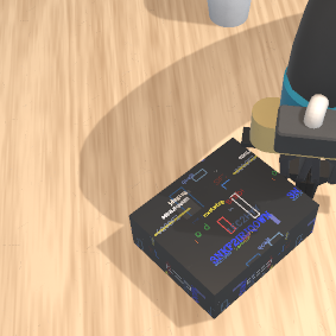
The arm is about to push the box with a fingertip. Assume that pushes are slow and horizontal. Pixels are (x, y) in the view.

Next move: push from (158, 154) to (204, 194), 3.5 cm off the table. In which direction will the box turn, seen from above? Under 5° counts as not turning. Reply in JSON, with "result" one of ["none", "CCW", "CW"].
{"result": "none"}
